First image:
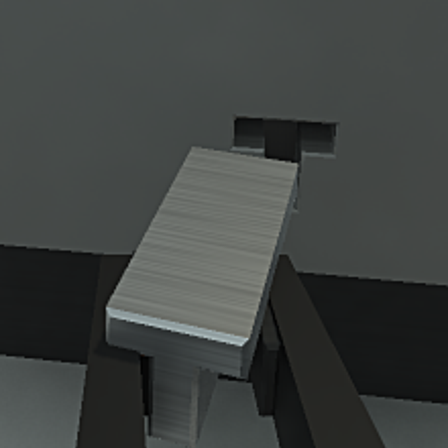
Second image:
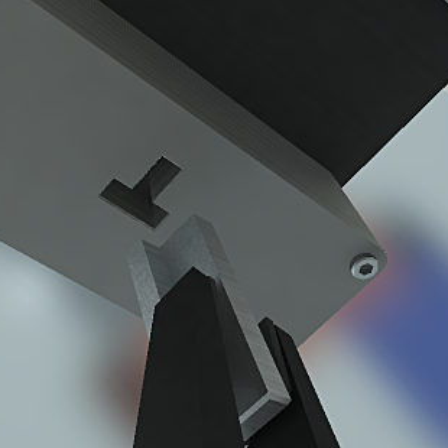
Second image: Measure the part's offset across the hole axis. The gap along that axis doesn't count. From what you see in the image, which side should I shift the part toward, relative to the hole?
The left

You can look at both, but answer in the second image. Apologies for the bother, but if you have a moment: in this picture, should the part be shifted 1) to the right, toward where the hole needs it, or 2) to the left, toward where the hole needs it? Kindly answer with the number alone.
2

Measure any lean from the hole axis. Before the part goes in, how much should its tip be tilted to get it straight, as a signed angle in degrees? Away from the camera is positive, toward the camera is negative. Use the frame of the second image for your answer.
+9°

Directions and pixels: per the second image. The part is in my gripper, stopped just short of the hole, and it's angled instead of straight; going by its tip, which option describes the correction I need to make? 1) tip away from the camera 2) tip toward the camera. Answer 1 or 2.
1

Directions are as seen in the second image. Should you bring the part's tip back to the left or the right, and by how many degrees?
The right, 6°

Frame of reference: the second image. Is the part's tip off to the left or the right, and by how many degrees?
The left, 6°

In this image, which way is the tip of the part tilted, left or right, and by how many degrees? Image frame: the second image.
Left, 6 degrees

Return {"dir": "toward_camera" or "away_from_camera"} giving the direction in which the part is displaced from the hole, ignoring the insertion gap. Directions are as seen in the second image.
{"dir": "away_from_camera"}

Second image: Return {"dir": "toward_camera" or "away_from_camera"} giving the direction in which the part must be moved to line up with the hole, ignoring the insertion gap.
{"dir": "toward_camera"}
